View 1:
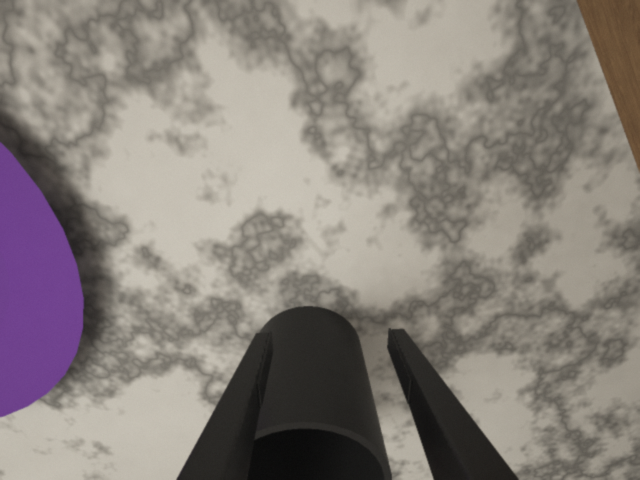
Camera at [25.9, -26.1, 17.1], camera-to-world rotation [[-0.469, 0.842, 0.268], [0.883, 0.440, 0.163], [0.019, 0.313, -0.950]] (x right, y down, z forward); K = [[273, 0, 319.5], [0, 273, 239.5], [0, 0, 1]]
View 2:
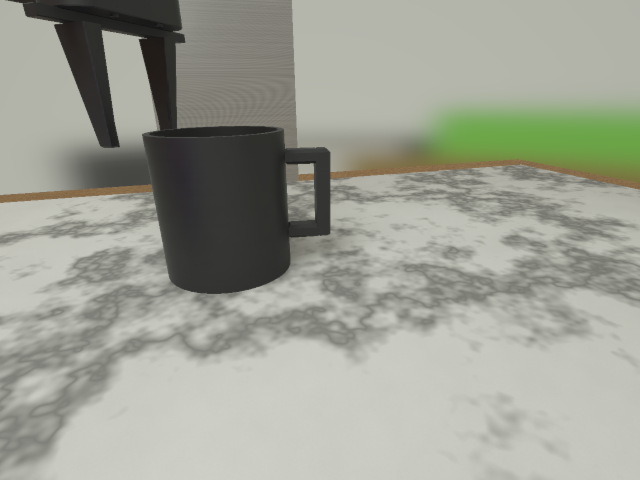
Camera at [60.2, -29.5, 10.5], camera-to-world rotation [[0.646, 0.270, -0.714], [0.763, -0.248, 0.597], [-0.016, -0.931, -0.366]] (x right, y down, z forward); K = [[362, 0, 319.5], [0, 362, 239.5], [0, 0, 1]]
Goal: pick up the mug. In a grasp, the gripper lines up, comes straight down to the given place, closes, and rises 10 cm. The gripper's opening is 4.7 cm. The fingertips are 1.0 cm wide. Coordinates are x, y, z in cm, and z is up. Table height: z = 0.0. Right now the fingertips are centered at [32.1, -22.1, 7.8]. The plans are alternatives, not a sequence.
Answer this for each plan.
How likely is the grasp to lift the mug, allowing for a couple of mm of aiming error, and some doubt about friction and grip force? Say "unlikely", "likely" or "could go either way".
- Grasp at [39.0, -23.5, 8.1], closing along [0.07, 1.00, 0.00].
likely
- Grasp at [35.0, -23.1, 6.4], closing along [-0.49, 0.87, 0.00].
unlikely
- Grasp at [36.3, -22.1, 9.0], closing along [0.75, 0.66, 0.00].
unlikely
